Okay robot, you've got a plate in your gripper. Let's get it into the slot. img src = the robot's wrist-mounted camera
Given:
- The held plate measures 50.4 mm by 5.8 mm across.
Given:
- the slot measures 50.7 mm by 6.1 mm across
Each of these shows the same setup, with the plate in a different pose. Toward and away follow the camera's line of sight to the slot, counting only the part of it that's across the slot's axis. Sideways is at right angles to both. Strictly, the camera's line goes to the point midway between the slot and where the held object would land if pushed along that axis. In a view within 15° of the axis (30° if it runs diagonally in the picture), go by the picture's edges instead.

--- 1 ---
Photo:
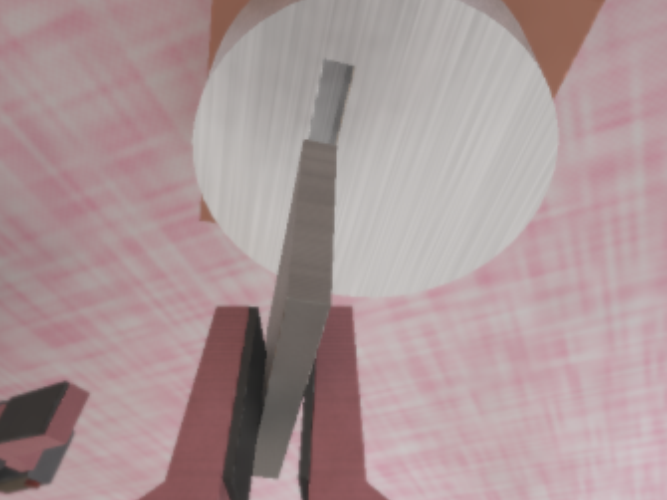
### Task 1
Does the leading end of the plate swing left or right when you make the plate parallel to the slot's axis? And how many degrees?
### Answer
0°
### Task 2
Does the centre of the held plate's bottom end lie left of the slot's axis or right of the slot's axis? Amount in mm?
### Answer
2.7 mm left
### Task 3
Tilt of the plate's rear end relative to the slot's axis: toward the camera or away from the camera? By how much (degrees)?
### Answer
0°

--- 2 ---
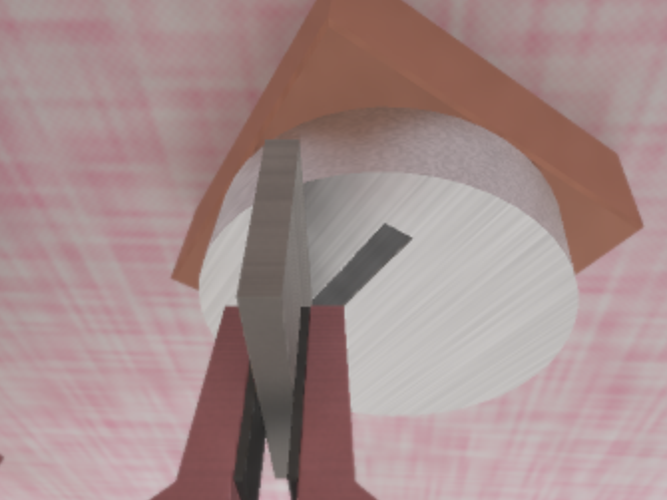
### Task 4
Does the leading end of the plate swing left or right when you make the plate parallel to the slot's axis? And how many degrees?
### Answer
4° right
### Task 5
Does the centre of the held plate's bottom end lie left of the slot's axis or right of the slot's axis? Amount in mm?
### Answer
9.5 mm left
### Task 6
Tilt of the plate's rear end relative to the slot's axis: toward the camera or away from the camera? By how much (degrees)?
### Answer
3° toward

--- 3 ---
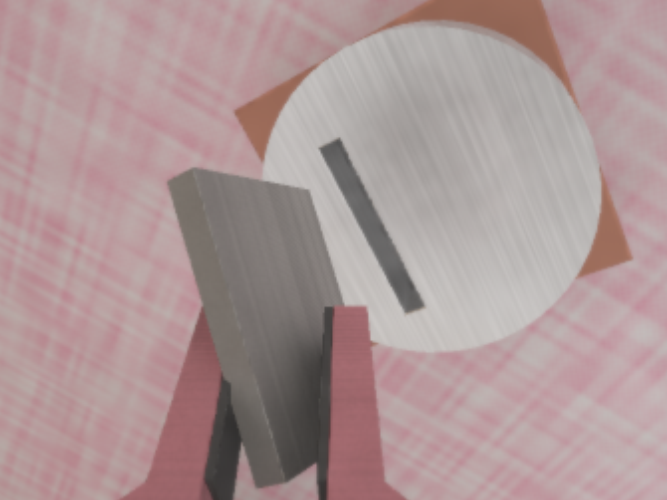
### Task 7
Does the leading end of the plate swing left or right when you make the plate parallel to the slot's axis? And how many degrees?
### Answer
21° left
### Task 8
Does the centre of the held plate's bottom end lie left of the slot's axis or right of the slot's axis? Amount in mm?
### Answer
0.5 mm left
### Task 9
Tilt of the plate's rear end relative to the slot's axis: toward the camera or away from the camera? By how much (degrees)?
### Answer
15° toward

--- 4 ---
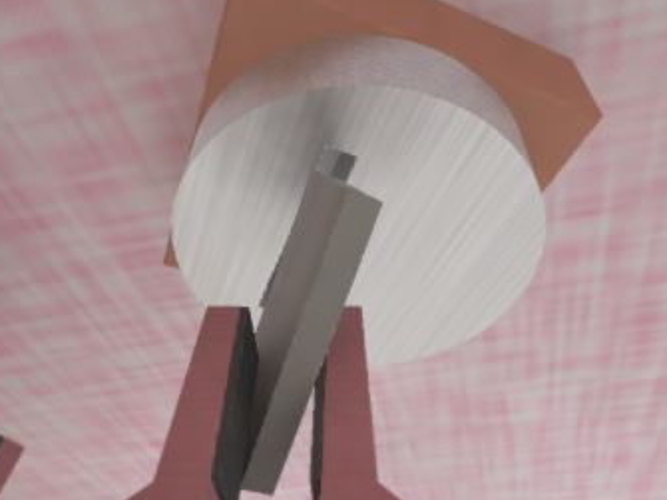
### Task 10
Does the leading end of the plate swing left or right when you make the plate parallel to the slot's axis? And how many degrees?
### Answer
7° right
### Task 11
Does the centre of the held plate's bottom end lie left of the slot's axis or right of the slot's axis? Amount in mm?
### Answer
2.5 mm left
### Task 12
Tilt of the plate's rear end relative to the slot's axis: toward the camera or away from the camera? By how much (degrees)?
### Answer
32° toward

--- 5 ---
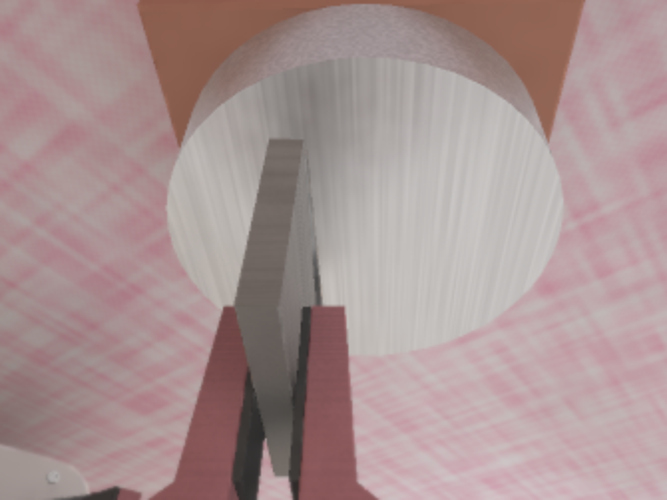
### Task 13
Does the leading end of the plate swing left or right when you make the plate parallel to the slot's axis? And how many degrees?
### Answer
1° left
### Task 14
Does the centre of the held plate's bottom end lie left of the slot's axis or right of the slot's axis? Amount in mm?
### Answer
0.9 mm left
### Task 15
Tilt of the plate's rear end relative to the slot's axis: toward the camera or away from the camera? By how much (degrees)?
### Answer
0°
